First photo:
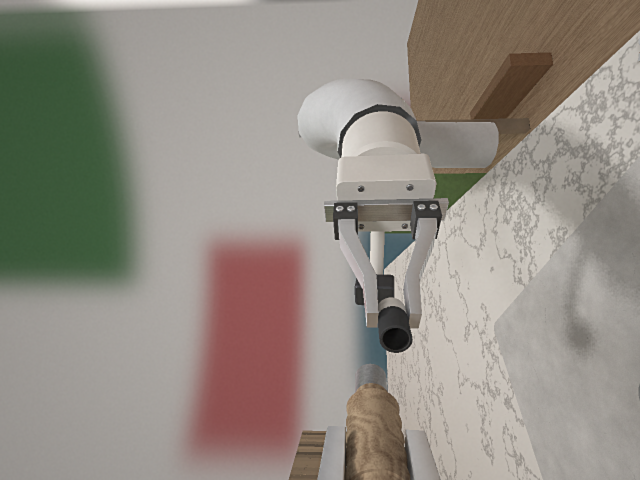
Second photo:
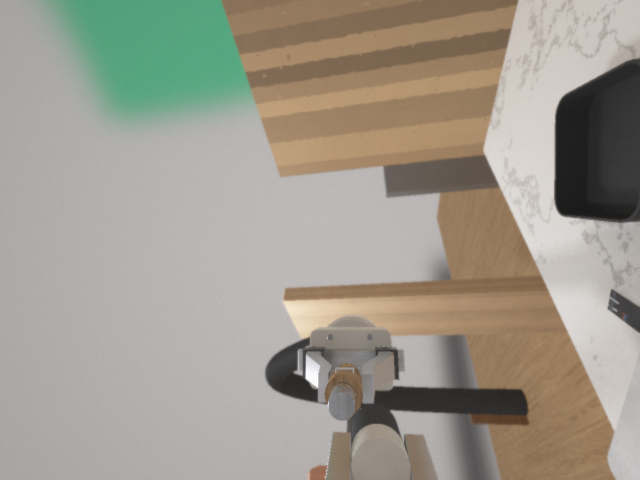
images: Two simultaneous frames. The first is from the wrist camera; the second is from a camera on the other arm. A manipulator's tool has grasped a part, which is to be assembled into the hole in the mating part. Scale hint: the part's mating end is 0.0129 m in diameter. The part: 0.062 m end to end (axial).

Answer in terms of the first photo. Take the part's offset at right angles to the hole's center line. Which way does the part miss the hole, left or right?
left

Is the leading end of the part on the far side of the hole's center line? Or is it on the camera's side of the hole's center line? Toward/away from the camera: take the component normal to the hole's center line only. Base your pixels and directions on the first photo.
camera's side

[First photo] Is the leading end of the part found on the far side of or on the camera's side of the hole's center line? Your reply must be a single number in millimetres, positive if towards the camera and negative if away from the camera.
3.2

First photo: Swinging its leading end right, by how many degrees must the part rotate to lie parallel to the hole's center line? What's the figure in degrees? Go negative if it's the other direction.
1
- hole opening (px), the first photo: (395, 339)
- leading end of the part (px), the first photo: (370, 375)
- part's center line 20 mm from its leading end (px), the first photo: (373, 413)
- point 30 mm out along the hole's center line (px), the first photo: (403, 383)
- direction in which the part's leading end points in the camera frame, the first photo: [0.10, -0.32, 0.94]
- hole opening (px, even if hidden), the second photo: (374, 427)
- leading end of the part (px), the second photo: (341, 406)
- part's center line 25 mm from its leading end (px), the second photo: (344, 391)
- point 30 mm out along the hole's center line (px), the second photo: (371, 401)
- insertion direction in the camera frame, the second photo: [-0.10, -0.15, -0.98]
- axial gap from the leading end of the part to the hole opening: 28.3 mm
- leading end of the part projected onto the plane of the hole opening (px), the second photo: (338, 431)
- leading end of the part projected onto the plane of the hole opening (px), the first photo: (368, 335)

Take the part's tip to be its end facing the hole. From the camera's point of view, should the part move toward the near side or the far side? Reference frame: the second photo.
Toward the near side.

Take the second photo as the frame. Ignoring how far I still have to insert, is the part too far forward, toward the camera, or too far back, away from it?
It's too far back.
